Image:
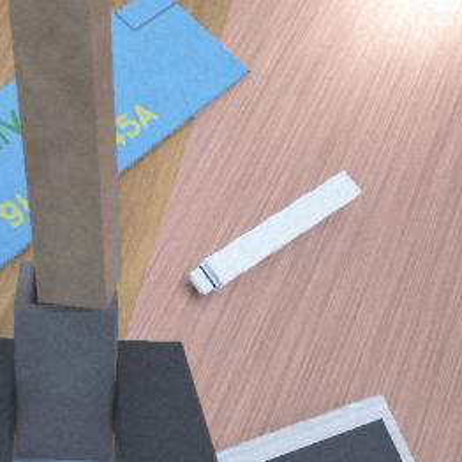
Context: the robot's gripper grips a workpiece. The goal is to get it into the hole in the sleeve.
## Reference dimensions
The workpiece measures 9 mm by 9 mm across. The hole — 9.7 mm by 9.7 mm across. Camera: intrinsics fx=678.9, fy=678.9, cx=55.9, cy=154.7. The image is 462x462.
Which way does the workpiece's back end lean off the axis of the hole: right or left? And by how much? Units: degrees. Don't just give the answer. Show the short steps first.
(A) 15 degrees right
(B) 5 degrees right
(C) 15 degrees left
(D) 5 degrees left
Leading end at x=81, y=286
30 mm back along its center line: x=65, y=61
If it were straight, that would be at x=86, y=57
The difference has a component of 21.4 px left
At about 8.68 px/mm, that's 21.4 / 8.68 = 2.5 mm
Its back end leans asin(2.5 / 30) = 5° that way, so its leading end points right
So: D

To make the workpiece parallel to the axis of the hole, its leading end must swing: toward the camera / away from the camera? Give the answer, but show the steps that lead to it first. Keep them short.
If it were straight, the workpiece would be seen about 60° from end-on
It's seen about 58° from end-on
Its back end leans 60 - 58 = 2° toward the camera, so its leading end points away from the camera
So: toward

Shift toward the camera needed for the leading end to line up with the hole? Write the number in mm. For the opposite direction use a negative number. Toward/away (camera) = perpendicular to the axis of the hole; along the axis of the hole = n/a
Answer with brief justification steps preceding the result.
Leading end at x=81, y=286, hole at x=66, y=285
Gap along the axis ≈ 2.7 mm
Pushed straight in, it lands at x=81, y=305
Its miss has a component of 19.4 px toward the camera
Scale that way ≈ 3.8 px/mm
Offset = 19.4 / 3.8 = 5.1 mm
So: -5.1

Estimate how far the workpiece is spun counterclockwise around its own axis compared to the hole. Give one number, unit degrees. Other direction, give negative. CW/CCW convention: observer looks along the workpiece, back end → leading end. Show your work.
Across its leading end, its midline runs from x=49, y=283 to x=115, y=290
Matched to the hole, that would run from x=47, y=288 to x=116, y=284
So it's rolled about 16° clockwise
So: -16

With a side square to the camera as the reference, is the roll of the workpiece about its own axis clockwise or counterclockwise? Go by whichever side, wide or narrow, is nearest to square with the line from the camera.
clockwise

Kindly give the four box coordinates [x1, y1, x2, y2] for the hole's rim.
[29, 268, 102, 304]

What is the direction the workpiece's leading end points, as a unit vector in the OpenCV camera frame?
[0.08, 0.93, 0.36]

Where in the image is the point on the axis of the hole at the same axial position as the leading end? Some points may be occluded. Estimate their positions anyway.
x=66, y=267
